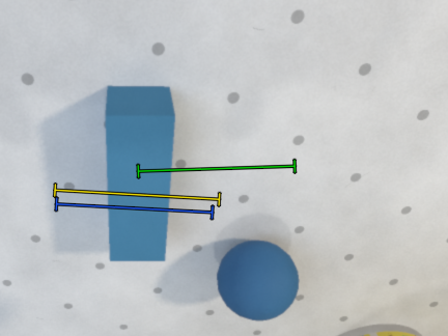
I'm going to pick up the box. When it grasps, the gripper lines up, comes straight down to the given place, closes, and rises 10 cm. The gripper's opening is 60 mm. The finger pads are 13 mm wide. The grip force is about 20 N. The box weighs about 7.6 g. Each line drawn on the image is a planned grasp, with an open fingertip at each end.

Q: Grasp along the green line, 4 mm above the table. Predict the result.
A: A finger hits the box on the way in.
